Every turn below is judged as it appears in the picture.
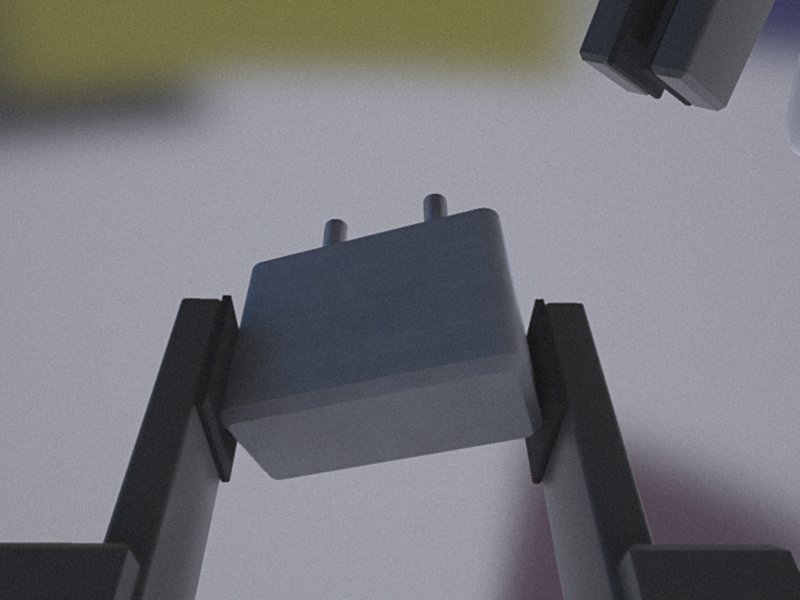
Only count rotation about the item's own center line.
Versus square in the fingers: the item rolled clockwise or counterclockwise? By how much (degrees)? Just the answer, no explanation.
counterclockwise, 18.5 degrees
